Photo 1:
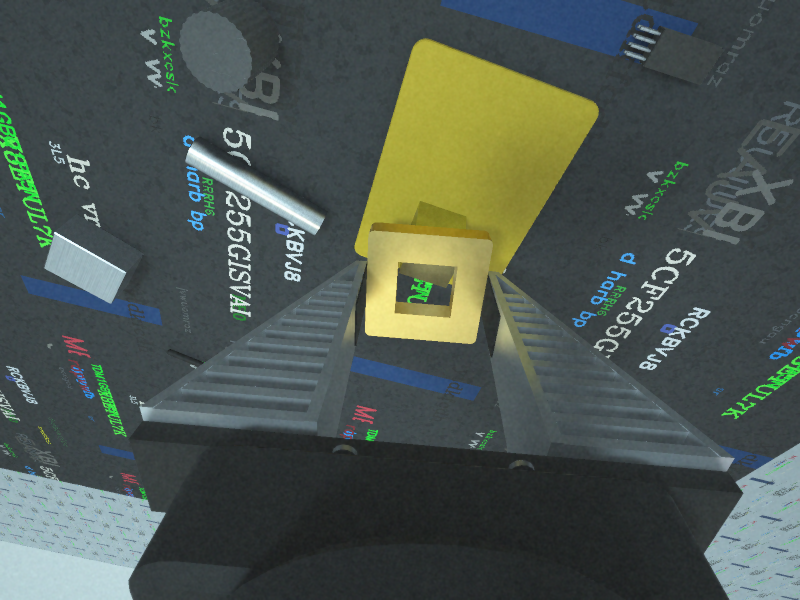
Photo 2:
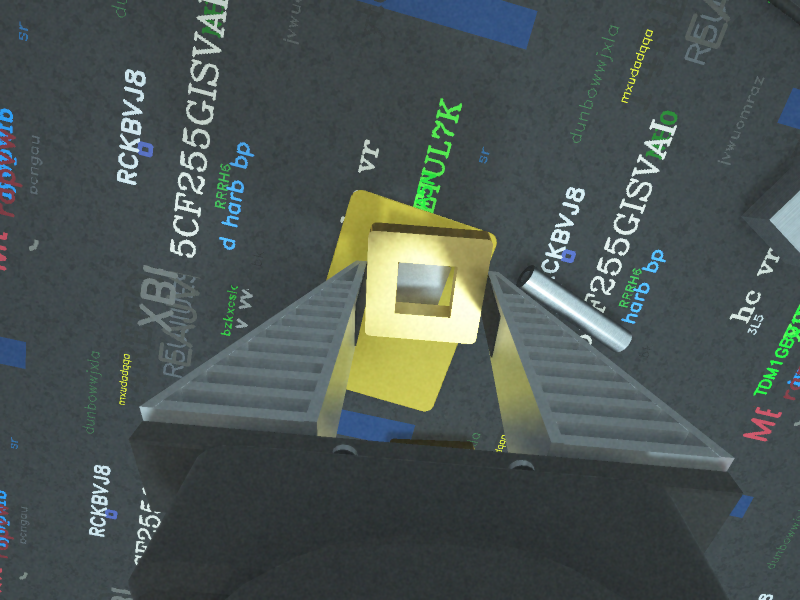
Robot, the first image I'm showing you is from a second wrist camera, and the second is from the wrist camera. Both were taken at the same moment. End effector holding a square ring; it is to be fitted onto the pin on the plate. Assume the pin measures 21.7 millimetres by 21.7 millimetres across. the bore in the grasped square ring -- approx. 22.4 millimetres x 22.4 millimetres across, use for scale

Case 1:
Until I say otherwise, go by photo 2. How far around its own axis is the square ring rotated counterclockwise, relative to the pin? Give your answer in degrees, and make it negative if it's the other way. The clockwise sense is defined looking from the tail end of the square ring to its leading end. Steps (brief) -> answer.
Across its leading end, its midline runs from (369, 275) to (481, 284)
Matched to the pin, that would run from (371, 262) to (477, 296)
So it's rolled about 14° counterclockwise
So: 14
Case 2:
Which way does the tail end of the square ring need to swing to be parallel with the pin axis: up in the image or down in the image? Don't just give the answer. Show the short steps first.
Leading end at (425, 279)
10 mm back along its center line: (425, 291)
If it were straight, that would be at (427, 285)
The difference has a component of 5.6 px down in the image
At about 2.52 px/mm, that's 5.6 / 2.52 = 2.2 mm
Its tail end leans asin(2.2 / 10) = 13° that way, so its leading end points up in the image
So: Up
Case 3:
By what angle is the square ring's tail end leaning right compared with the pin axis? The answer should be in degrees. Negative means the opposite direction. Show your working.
Leading end at (425, 279)
10 mm back along its center line: (425, 291)
If it were straight, that would be at (427, 285)
The difference has a component of 1.9 px left
At about 2.59 px/mm, that's 1.9 / 2.59 = 0.7 mm
Its tail end leans asin(0.7 / 10) = 4° that way, so its leading end points right
So: -4
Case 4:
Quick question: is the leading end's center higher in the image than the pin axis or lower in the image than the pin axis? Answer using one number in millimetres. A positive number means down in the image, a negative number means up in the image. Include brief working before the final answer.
Leading end at (425, 279), pin at (418, 283)
Gap along the axis ≈ 7.8 mm
Pushed straight on, it lands at (423, 275)
Its miss has a component of 7.9 px up in the image
Scale that way ≈ 2.3 px/mm
Offset = 7.9 / 2.3 = 3.4 mm
So: -3.4
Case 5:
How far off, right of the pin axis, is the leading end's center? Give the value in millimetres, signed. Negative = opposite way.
1.9
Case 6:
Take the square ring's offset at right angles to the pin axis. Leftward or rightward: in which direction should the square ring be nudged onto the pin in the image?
Leftward
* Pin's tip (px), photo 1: (431, 261)
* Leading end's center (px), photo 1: (425, 279)
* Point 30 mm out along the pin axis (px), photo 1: (425, 310)
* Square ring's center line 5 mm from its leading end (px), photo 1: (425, 285)
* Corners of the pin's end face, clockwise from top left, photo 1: (414, 232), (465, 249), (446, 288), (398, 273)
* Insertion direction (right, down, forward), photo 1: [0.12, -0.66, 0.74]
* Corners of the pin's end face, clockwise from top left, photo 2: (402, 251), (451, 267), (434, 314), (386, 299)
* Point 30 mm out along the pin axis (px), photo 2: (424, 303)
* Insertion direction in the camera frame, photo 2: [-0.02, -0.28, 0.96]
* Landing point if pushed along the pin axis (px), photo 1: (426, 268)
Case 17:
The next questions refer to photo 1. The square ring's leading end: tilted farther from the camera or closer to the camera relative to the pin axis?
Farther
